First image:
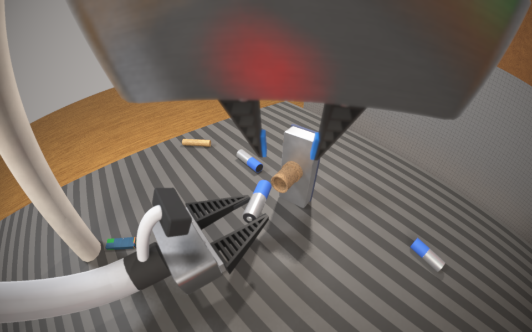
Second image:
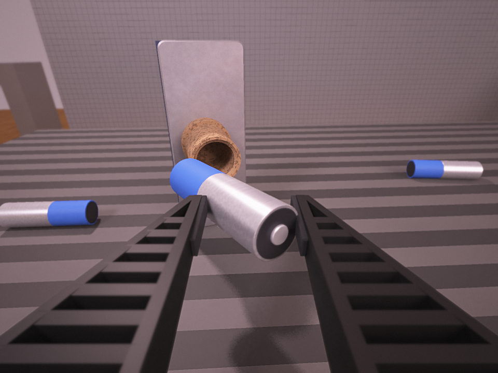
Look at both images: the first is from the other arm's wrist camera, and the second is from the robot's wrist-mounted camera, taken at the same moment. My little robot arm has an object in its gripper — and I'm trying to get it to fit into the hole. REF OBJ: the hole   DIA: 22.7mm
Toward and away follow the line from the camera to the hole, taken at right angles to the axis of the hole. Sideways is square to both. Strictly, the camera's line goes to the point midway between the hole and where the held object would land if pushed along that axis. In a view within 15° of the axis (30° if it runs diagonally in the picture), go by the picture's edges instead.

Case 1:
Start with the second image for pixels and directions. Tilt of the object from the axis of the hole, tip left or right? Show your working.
Tip at [188, 177]
50 mm back along its center line: [243, 212]
If it were straight, that would be at [201, 230]
The difference has a component of 45.4 px right
At about 2.64 px/mm, that's 45.4 / 2.64 = 17.2 mm
Its tail end leans asin(17.2 / 50) = 20° that way, so its tip points left
Answer: Left
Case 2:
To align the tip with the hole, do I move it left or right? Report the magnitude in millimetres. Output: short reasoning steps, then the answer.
Tip at [188, 177], hole at [216, 161]
Gap along the axis ≈ 11.9 mm
Pushed straight in, it lands at [186, 169]
Its miss has a component of 30.5 px left
Scale that way ≈ 1.75 px/mm
Offset = 30.5 / 1.75 = 17.4 mm
Answer: Right, 17.4 mm
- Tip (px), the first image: [264, 185]
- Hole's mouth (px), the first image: [279, 184]
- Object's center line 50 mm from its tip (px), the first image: [254, 208]
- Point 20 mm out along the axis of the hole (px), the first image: [271, 192]
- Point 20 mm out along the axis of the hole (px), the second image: [223, 174]
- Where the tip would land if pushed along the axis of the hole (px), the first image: [269, 181]
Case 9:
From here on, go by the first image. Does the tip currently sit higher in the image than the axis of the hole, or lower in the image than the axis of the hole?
Higher
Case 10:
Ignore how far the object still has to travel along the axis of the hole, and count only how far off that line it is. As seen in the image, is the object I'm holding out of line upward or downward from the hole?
upward
